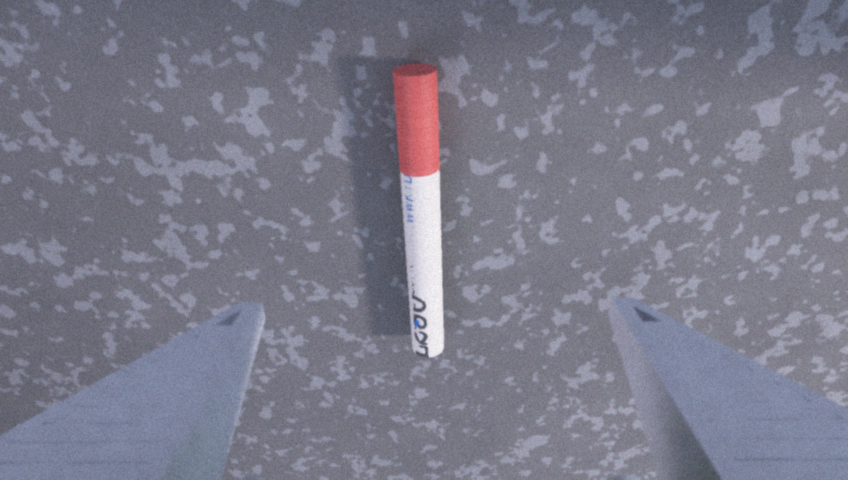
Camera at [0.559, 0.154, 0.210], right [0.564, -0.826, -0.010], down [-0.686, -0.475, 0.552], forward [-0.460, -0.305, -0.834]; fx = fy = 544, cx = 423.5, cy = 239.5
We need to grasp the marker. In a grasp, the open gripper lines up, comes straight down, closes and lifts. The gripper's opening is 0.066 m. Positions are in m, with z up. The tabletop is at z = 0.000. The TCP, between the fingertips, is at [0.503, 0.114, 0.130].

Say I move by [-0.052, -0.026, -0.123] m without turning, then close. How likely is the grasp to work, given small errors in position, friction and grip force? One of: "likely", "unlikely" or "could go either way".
likely
